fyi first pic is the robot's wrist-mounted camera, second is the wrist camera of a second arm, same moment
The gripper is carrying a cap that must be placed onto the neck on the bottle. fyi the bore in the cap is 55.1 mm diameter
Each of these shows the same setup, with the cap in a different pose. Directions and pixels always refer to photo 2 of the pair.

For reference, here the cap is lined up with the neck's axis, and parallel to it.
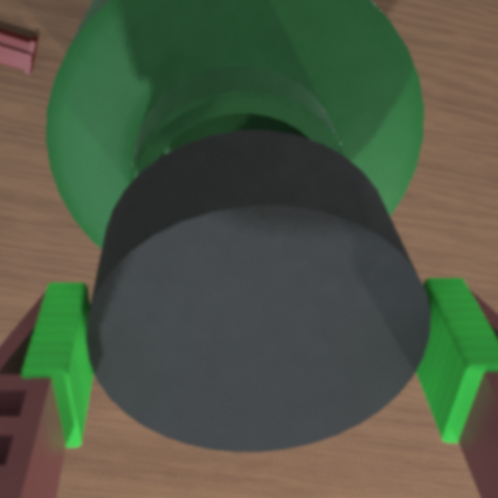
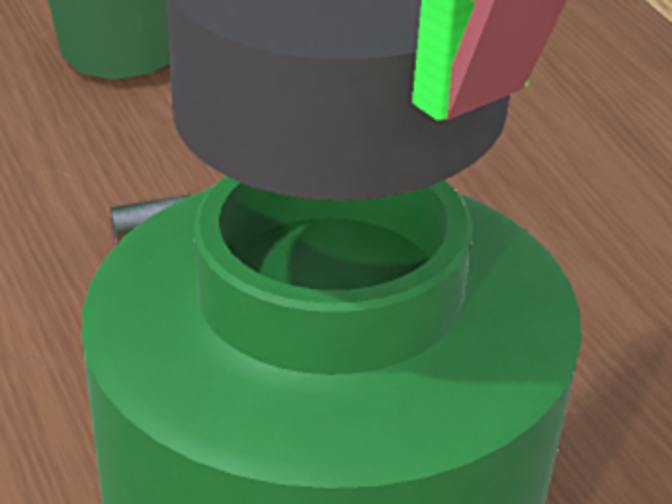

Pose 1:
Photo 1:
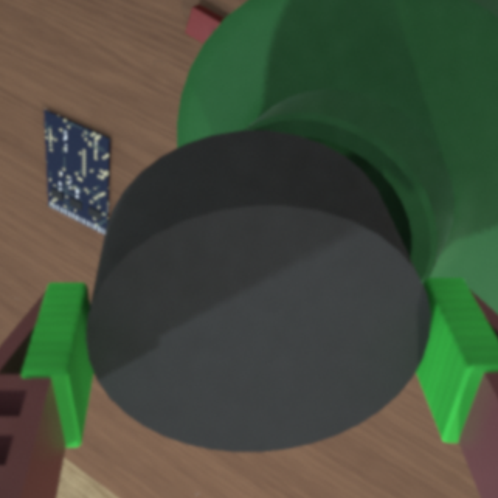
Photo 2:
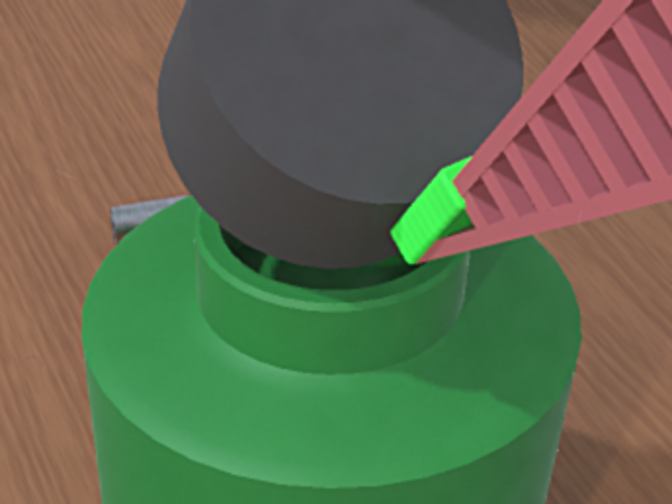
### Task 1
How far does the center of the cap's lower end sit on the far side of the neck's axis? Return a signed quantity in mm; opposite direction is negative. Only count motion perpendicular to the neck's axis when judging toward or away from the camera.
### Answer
5.7

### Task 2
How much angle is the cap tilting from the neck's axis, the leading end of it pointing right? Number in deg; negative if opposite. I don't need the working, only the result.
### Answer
-18

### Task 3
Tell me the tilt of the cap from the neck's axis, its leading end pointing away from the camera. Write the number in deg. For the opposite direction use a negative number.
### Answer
27
